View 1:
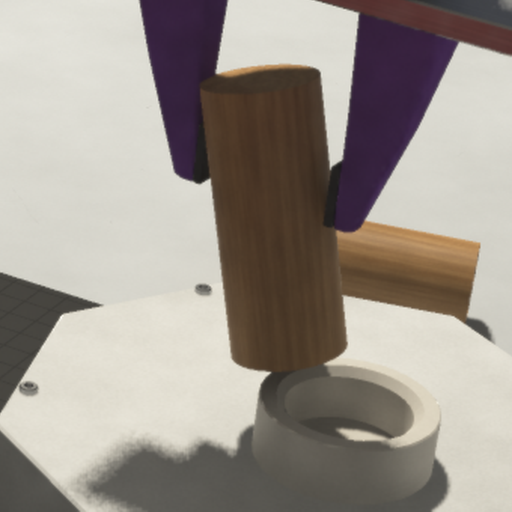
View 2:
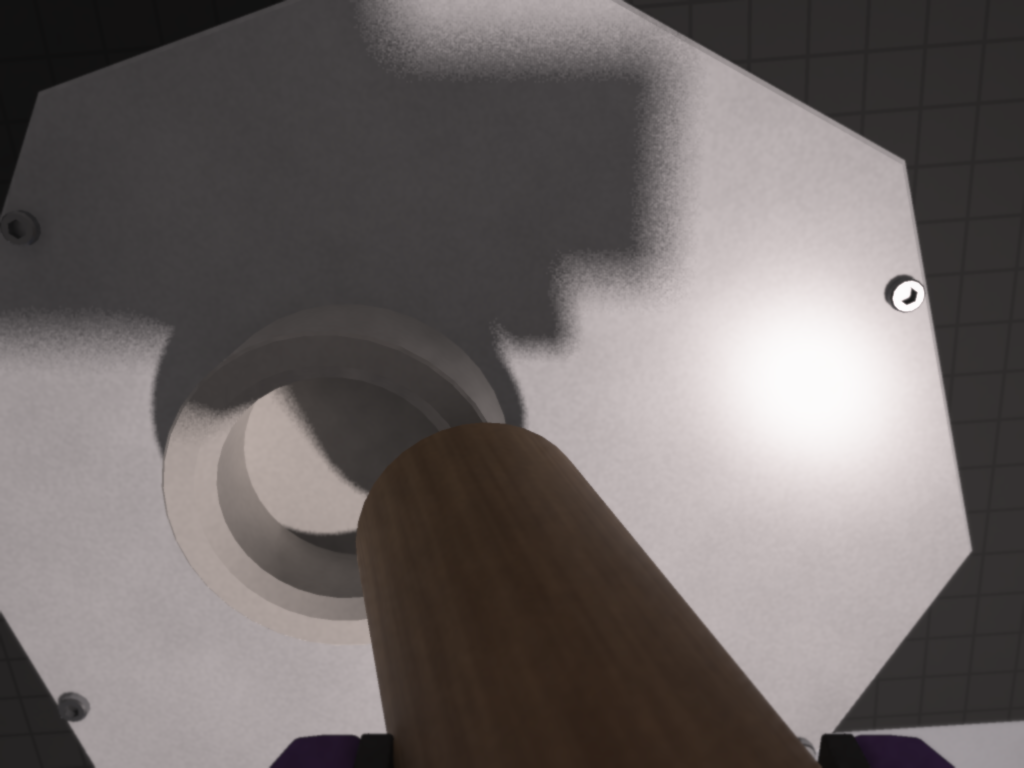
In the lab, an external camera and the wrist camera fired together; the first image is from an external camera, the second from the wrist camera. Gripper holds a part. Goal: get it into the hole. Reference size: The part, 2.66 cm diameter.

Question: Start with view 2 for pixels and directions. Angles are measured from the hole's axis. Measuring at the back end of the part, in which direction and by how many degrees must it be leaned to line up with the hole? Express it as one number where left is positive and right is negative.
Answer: +14°
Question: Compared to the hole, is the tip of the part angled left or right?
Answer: Left.
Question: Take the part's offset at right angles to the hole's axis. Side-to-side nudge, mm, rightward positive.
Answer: -16.7 mm
